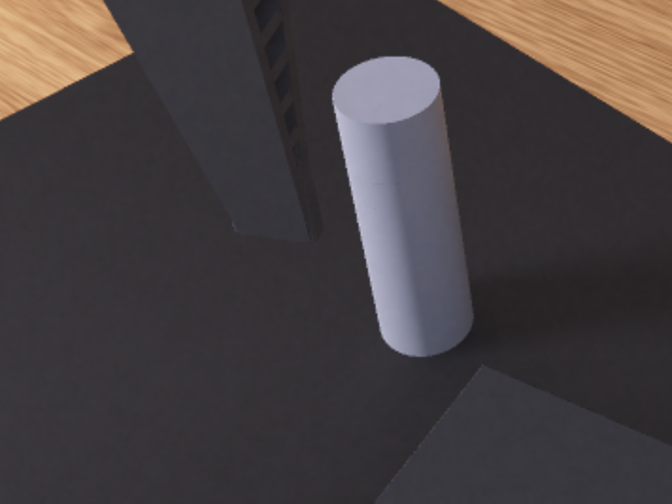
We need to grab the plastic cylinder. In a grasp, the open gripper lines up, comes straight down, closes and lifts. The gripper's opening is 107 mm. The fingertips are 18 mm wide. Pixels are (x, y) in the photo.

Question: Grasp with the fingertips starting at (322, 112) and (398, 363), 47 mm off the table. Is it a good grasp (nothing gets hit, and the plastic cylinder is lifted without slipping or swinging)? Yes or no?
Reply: Yes
